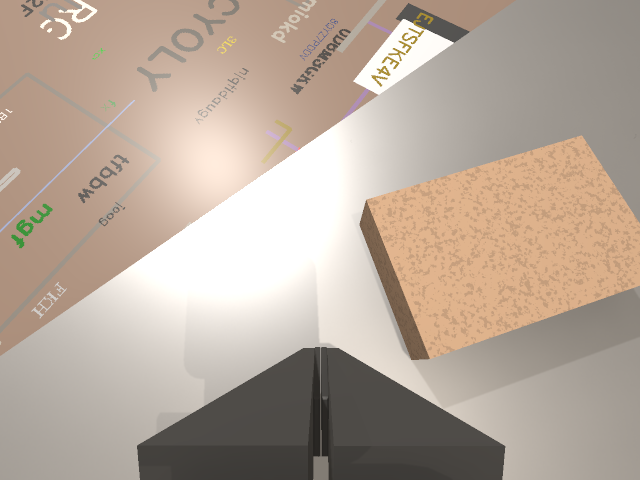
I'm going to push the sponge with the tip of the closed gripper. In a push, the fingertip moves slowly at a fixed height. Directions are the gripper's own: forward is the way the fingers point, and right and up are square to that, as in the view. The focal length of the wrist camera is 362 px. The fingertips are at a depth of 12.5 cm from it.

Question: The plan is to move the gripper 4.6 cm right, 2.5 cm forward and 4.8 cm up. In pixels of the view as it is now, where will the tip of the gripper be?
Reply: (437, 224)

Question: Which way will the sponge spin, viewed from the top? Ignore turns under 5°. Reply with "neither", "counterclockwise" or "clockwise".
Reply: clockwise
